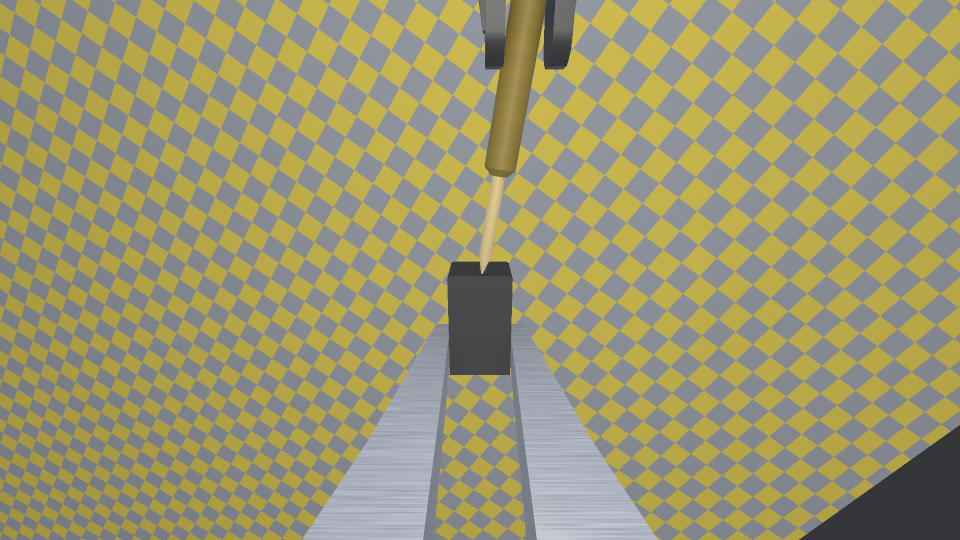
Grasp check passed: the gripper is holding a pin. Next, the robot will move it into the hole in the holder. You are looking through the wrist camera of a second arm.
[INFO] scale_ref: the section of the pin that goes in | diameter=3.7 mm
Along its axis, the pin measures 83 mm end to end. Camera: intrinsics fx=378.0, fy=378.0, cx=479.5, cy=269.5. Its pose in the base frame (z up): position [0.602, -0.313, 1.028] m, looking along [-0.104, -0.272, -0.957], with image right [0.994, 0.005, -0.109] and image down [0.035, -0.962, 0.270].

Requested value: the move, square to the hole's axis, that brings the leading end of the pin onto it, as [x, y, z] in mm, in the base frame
[0.0, 0.2, -4.3]

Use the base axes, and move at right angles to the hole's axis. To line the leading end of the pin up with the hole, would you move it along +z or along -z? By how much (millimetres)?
-z, 4 mm

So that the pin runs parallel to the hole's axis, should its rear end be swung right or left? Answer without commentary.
Left

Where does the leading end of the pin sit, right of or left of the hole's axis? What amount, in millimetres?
0 mm

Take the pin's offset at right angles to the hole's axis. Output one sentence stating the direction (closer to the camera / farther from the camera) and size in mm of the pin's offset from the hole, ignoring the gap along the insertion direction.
The pin is 4 mm closer to the camera.

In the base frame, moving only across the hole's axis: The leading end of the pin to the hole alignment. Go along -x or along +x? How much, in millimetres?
0 mm

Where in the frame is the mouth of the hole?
(483, 269)

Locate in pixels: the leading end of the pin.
(482, 273)

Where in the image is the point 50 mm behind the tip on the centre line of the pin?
(512, 94)

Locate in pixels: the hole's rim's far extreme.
(483, 266)

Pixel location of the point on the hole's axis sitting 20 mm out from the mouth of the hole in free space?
(483, 205)

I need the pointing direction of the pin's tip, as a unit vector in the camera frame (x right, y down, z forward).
[-0.16, 0.94, 0.31]

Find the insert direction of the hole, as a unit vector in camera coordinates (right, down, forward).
[0.00, 0.95, 0.32]

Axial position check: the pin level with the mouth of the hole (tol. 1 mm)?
Yes

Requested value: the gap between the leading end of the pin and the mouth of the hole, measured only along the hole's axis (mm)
0 mm

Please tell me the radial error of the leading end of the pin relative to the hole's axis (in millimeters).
4 mm
